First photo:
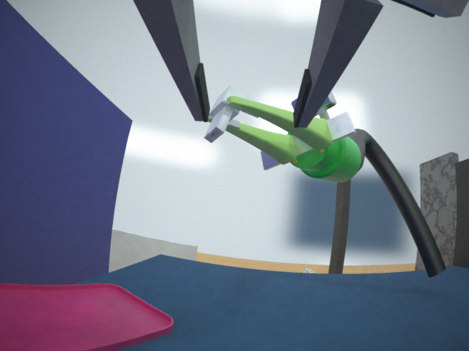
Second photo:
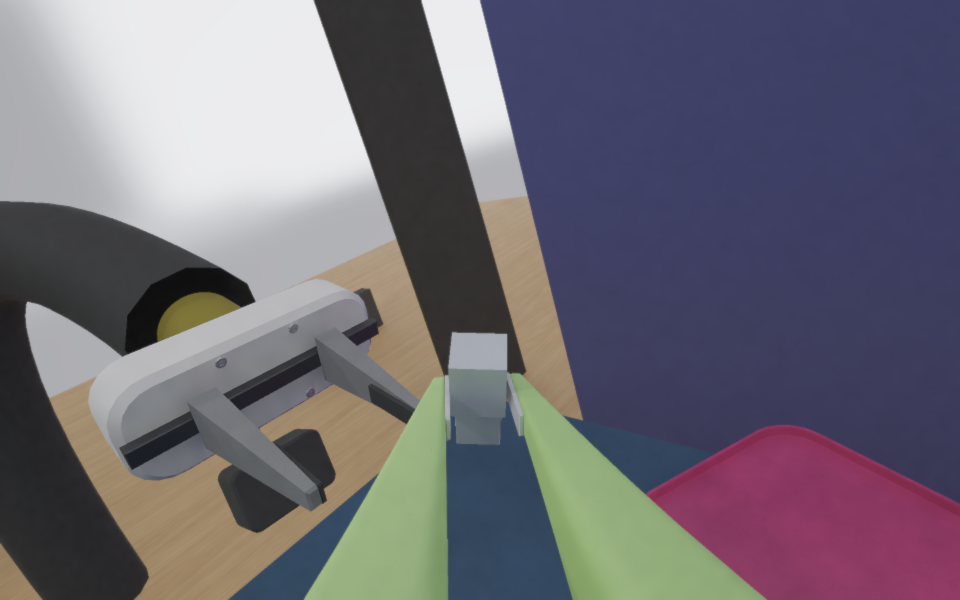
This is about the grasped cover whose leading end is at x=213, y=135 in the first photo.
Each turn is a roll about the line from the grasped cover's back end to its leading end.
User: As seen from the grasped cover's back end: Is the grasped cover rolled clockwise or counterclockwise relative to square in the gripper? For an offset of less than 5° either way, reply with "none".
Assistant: Clockwise
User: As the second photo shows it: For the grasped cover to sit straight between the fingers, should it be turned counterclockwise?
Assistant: Yes
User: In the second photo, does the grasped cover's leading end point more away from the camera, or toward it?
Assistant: Away
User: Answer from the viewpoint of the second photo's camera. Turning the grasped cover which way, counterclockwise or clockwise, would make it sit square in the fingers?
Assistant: Counterclockwise
